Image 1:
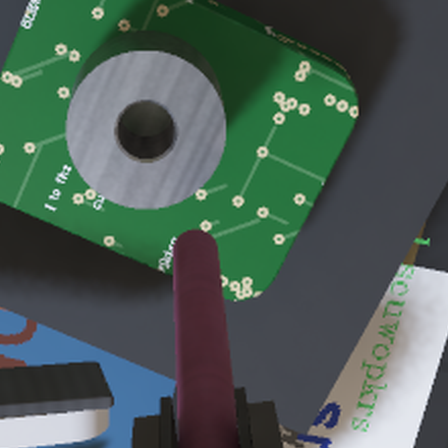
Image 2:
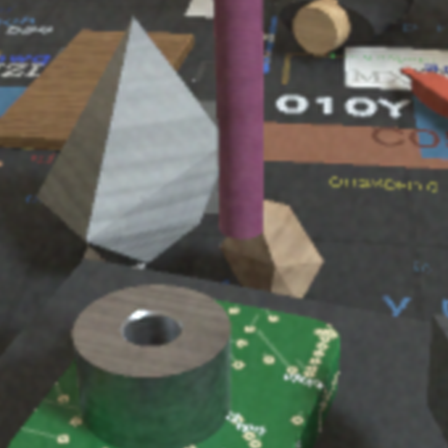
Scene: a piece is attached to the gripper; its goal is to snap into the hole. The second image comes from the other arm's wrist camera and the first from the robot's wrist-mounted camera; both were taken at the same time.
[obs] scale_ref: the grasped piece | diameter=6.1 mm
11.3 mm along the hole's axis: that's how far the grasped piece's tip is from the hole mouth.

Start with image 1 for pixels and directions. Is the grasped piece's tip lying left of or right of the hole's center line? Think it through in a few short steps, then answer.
Leading end at [195, 251], hole at [146, 131]
Gap along the axis ≈ 11.3 mm
Pushed straight in, it lands at [193, 224]
Its miss has a component of 44.3 px right
Scale that way ≈ 7.26 px/mm
Offset = 44.3 / 7.26 = 6.1 mm
Answer: right
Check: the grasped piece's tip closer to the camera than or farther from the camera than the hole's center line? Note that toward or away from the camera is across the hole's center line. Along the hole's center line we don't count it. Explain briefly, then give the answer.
Image 1: leading end at [195, 251], hole at [146, 131]
Image 2: leading end at [241, 227], hole at [151, 328]
Let g be the gap along the axis, d the offset away from image 1's camera, and s the offset to the right in image 1
s ≈ 6.1 mm
In image 1 it looks 15.4 mm out along the axis: 0.25 g + 0.97 d - 0.06 s = 15.4
In image 2 it looks 13.0 mm out along the axis: 0.82 g + 0.02 d + 0.58 s = 13.0
Solving: g = 11.2 mm, d = 13.4 mm
Answer: farther
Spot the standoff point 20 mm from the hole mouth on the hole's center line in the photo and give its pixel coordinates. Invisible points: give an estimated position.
[145, 172]
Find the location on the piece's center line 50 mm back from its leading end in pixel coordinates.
[206, 407]
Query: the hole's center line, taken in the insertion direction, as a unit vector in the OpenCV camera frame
[0.00, -0.45, 0.89]
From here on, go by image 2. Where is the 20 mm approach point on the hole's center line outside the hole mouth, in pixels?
[143, 200]
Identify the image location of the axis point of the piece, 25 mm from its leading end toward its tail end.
[239, 56]
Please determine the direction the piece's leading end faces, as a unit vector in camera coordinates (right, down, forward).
[0.08, 0.82, 0.56]
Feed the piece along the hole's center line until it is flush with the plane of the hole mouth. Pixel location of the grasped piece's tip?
[241, 296]
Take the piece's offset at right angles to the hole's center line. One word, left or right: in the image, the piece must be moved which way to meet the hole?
left
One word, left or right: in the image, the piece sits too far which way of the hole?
right
